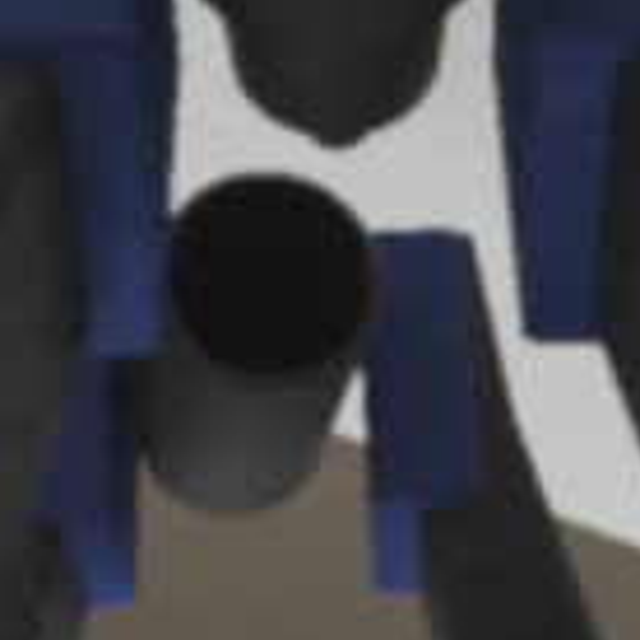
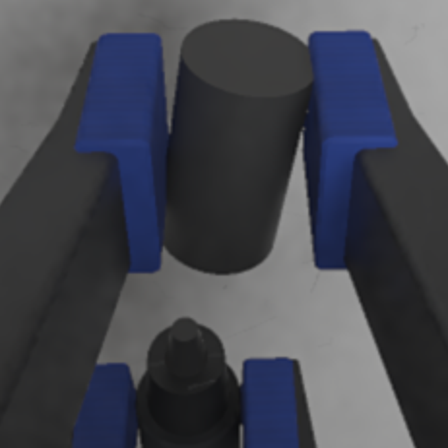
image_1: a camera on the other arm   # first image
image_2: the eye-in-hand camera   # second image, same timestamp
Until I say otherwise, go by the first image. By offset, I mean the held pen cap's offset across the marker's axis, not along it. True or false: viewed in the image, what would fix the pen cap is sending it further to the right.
True
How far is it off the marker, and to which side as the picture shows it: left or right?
5.3 mm to the left
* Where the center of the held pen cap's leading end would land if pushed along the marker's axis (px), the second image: (217, 319)
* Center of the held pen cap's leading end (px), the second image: (216, 230)
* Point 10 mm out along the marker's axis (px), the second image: (182, 293)
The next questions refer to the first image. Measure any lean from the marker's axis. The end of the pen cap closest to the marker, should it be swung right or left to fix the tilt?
It should be swung left.
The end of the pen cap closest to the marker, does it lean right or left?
It leans right.
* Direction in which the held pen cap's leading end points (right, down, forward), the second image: [-0.15, 0.83, 0.54]
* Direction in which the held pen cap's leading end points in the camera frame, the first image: [0.13, -0.57, -0.81]
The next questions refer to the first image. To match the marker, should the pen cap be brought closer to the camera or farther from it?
Closer
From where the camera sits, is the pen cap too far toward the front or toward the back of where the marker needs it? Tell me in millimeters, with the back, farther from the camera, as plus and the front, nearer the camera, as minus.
+1.8 mm
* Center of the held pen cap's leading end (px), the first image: (269, 275)
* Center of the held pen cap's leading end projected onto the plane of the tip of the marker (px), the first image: (256, 103)
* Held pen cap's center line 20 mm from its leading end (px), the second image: (236, 124)
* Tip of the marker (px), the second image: (184, 328)
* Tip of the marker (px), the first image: (337, 122)
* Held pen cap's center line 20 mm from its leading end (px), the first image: (243, 369)
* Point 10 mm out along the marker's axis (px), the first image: (338, 201)
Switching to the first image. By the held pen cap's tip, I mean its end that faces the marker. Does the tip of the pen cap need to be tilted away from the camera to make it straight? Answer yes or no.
yes
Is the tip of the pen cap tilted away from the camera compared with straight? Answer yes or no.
no
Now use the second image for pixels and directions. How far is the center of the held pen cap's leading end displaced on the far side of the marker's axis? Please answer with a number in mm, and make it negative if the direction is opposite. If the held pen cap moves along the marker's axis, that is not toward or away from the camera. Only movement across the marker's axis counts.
1.5
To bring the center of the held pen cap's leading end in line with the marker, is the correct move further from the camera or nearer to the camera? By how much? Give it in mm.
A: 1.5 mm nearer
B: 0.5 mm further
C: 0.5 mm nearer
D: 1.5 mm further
A
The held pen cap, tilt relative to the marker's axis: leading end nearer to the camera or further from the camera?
Nearer
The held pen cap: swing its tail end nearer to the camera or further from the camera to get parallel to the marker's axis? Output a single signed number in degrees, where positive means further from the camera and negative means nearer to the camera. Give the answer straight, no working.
-5.6
